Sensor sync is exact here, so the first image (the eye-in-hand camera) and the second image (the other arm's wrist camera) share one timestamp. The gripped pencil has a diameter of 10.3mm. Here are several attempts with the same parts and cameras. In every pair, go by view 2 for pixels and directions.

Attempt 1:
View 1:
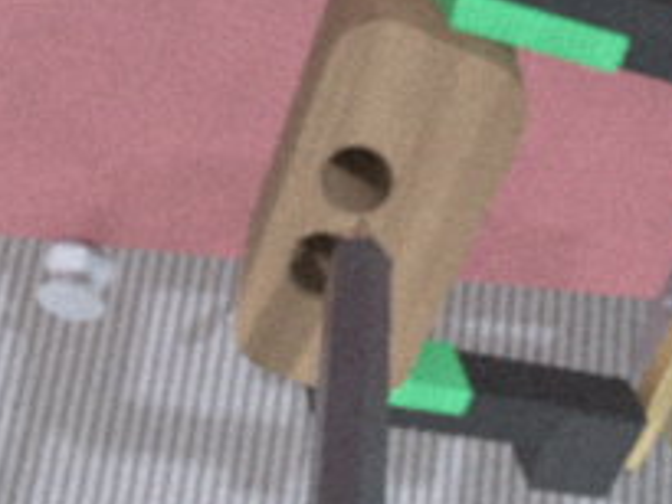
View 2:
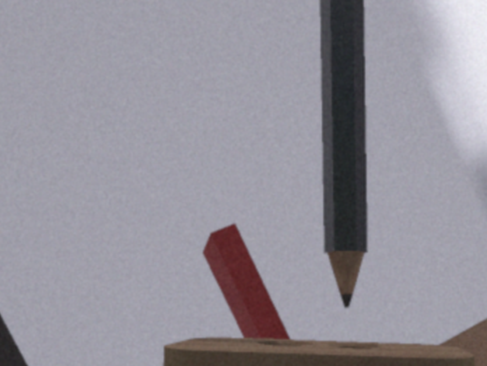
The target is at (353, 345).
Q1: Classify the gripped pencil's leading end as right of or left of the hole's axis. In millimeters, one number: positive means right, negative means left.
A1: -1.9

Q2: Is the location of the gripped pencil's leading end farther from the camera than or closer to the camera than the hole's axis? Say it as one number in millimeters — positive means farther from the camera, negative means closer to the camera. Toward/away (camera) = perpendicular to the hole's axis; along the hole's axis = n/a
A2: -1.6

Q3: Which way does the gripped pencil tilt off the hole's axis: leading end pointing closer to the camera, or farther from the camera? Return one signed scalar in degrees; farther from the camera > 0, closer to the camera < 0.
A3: -0.7
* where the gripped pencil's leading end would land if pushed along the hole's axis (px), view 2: (345, 345)

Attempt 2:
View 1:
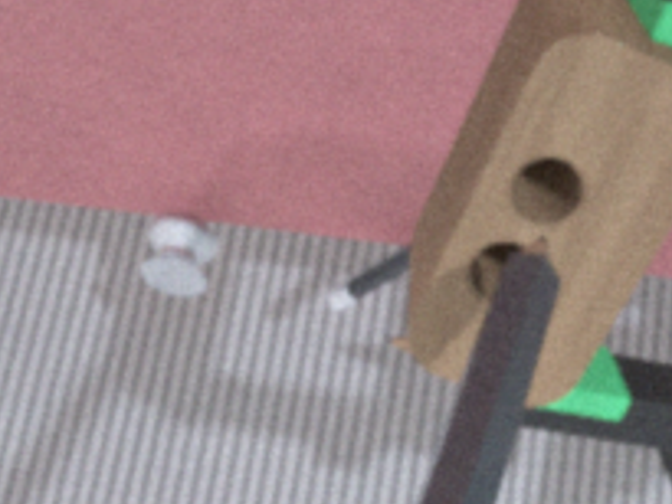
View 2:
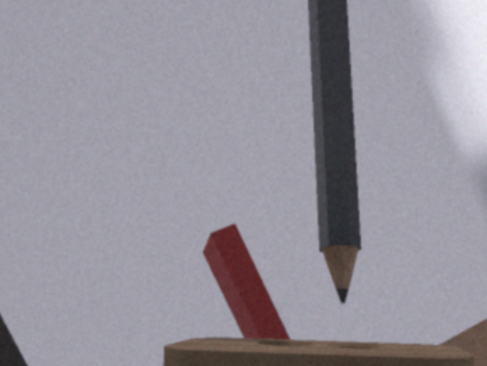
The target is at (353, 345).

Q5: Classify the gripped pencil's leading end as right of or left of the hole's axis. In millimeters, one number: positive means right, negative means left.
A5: -2.8

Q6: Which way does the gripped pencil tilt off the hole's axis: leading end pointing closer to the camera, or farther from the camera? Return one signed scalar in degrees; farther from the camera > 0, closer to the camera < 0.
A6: -11.4
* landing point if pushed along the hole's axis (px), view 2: (341, 345)

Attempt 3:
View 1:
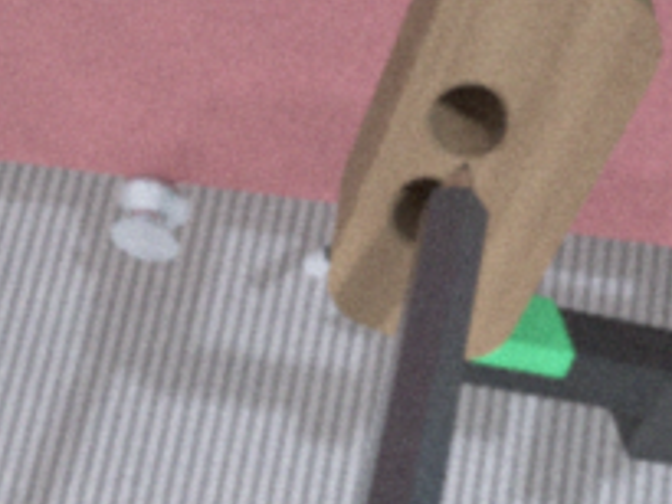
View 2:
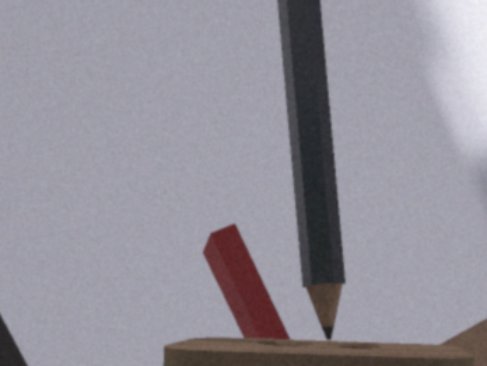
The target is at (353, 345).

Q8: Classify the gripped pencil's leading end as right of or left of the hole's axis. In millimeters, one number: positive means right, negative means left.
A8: -5.8

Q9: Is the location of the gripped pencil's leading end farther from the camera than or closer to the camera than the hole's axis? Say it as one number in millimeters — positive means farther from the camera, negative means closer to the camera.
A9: -1.7

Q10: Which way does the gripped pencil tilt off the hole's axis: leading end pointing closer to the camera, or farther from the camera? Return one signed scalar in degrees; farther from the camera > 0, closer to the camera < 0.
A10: -3.8
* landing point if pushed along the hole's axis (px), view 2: (328, 345)

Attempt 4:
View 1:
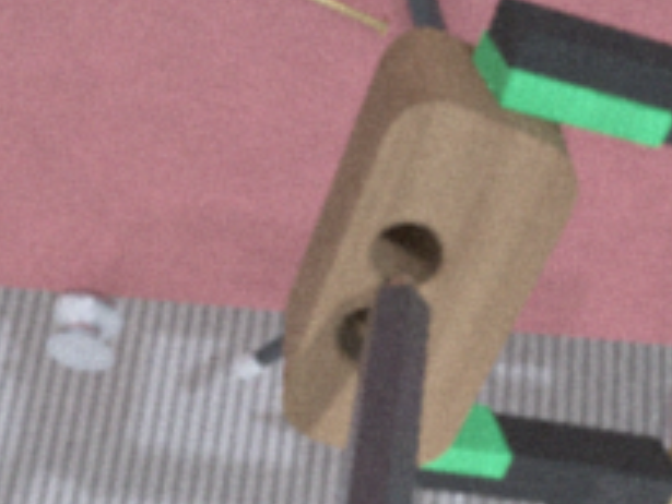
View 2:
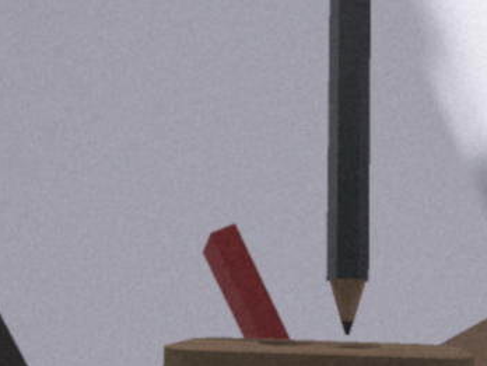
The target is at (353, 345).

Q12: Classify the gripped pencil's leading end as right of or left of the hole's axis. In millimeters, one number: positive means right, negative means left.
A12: -1.5

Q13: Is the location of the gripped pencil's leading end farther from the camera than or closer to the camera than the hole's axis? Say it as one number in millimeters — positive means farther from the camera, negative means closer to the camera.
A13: 0.1

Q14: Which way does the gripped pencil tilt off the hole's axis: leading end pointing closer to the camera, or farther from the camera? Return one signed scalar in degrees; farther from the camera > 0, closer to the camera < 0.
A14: -5.5
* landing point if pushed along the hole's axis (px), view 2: (346, 345)

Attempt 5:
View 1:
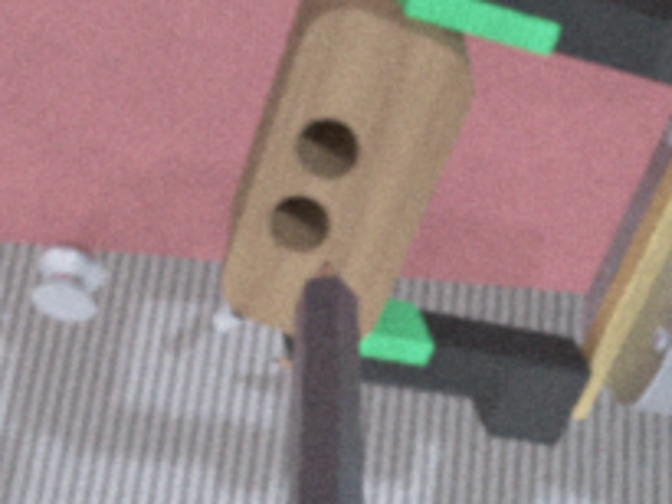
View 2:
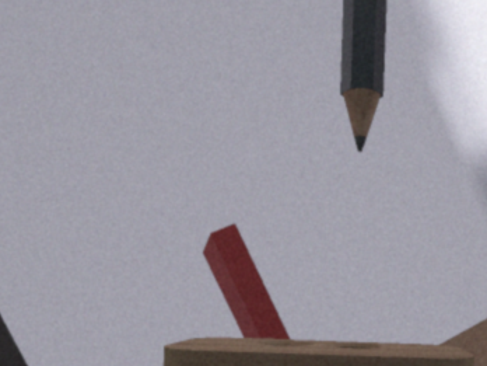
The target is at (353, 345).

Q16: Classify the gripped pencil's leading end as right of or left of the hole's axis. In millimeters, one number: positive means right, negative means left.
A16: 0.0

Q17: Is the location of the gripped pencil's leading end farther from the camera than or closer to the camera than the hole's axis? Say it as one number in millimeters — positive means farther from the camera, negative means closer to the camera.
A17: 0.0

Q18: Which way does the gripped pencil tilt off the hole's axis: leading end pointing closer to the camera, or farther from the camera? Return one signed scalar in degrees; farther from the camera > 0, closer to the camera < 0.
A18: 0.0
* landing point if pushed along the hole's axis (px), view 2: (353, 345)
